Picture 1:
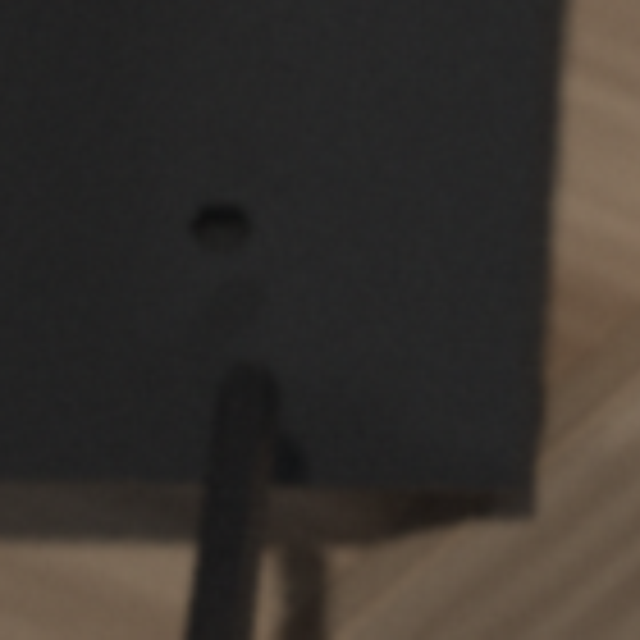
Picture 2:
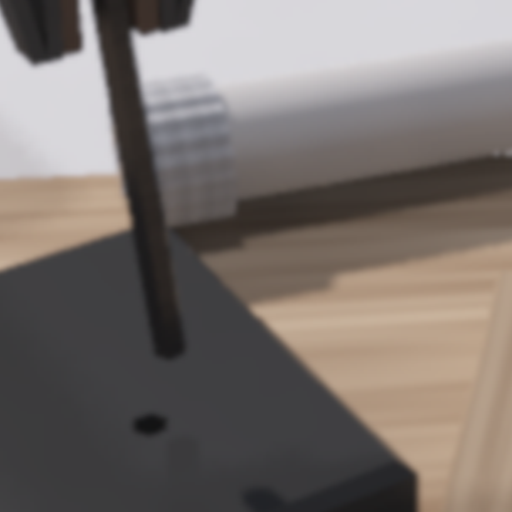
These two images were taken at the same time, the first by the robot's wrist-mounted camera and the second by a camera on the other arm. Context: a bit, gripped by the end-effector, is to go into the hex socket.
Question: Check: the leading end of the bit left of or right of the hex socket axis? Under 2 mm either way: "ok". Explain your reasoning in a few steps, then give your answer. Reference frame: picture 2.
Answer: Tip at (170, 350), hex socket at (150, 424)
Gap along the axis ≈ 12.0 mm
Pushed straight in, it lands at (178, 434)
Its miss has a component of 27.2 px right
Scale that way ≈ 8.82 px/mm
Offset = 27.2 / 8.82 = 3.1 mm
Answer: Right
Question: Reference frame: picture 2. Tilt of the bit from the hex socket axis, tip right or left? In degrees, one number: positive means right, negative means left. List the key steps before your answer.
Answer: Tip at (170, 350)
30 mm back along its center line: (132, 135)
If it were straight, that would be at (149, 115)
The difference has a component of 18.3 px left
At about 9.9 px/mm, that's 18.3 / 9.9 = 1.8 mm
Its tail end leans asin(1.8 / 30) = 3° that way, so its tip points right
Answer: 3
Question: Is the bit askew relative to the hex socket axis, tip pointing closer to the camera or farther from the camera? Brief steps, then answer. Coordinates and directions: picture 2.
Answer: If it were straight, the bit would be seen about 54° from end-on
It's seen about 48° from end-on
Its tail end leans 54 - 48 = 6° closer to the camera, so its tip points farther from the camera
Answer: Farther
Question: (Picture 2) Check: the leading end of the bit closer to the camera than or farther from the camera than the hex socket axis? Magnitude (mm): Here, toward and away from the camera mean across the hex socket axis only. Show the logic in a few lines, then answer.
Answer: Picture 2: tip at (170, 350), hex socket at (150, 424)
Picture 1: tip at (250, 382), hex socket at (221, 228)
Let g be the gap along the axis, d the offset away from picture 2's camera, and s the offset to the right in picture 2
s ≈ 3.1 mm
In picture 2 it looks 8.1 mm out along the axis: 0.79 g + 0.61 d = 8.1
In picture 1 it looks 9.5 mm out along the axis: 0.55 g - 0.75 d + 0.36 s = 9.5
Solving: g = 12.1 mm, d = -2.3 mm
Answer: 2.3 mm closer
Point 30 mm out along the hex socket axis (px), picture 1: (225, 528)
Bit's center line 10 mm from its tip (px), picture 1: (236, 496)
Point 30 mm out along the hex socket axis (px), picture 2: (127, 203)
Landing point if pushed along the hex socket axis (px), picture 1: (247, 272)
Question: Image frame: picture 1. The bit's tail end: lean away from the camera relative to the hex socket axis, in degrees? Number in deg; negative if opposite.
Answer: 4
